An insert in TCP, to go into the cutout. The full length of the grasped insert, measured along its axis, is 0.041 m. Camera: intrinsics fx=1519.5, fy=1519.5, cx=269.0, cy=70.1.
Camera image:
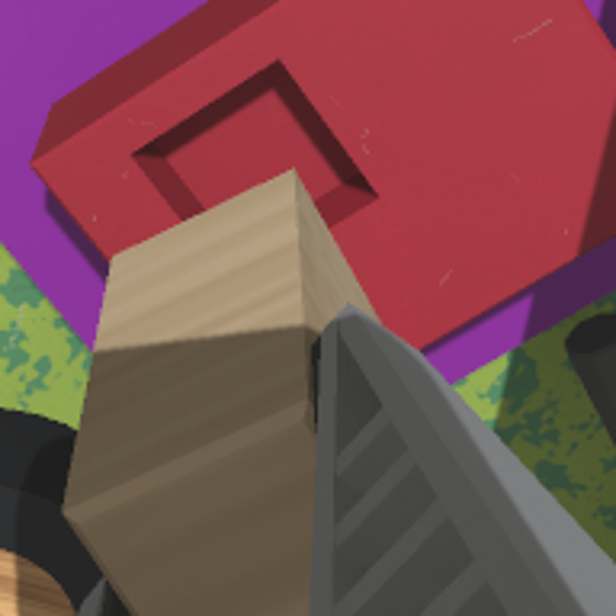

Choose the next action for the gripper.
Roll the insert 7° counterclockwise, as seen from its back end. Then push it straight in.
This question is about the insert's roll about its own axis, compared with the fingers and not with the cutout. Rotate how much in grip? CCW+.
+24°
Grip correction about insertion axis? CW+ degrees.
-24°
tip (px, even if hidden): [250, 290]
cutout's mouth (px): [255, 176]
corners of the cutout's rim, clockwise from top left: [129, 154], [278, 58], [379, 197], [233, 287]
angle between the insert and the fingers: 0°
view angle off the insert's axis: 28°
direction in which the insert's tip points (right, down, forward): [-0.01, -0.33, 0.94]
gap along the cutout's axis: 27 mm
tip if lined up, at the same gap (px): [251, 291]
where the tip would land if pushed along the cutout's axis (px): [254, 175]
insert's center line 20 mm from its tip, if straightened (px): [246, 406]
